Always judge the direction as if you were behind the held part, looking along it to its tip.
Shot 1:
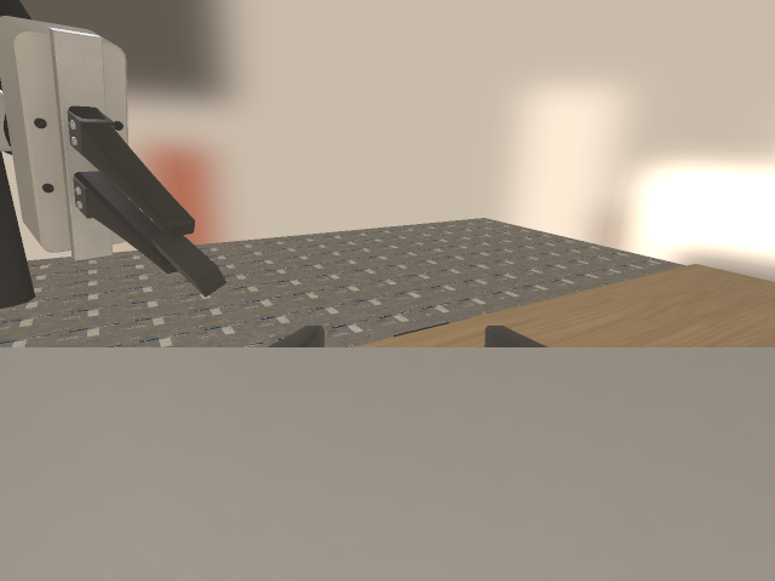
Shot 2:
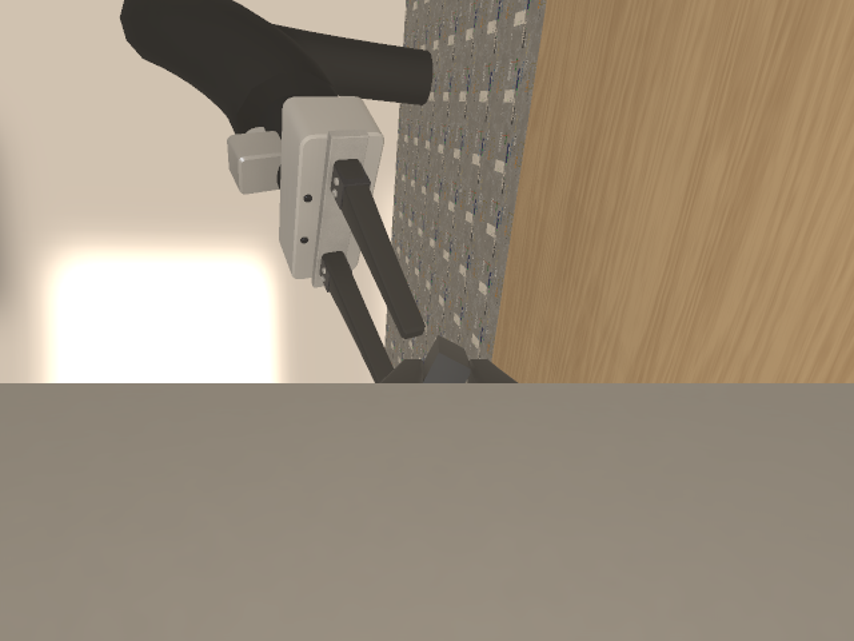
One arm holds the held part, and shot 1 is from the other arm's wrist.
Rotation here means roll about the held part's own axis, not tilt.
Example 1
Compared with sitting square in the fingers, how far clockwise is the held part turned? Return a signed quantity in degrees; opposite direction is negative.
28

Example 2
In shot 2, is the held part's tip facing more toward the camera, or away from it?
away
